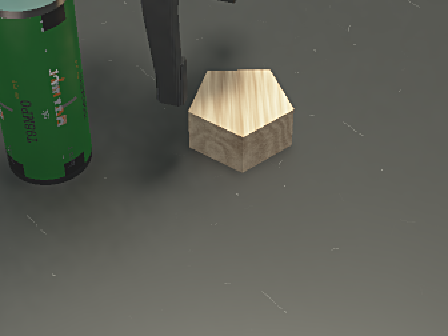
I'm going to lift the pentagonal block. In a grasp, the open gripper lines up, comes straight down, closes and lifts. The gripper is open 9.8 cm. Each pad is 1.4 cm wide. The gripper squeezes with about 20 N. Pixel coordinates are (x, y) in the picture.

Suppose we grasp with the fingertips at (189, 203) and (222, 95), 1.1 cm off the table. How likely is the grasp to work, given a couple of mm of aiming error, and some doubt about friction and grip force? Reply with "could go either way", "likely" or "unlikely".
unlikely
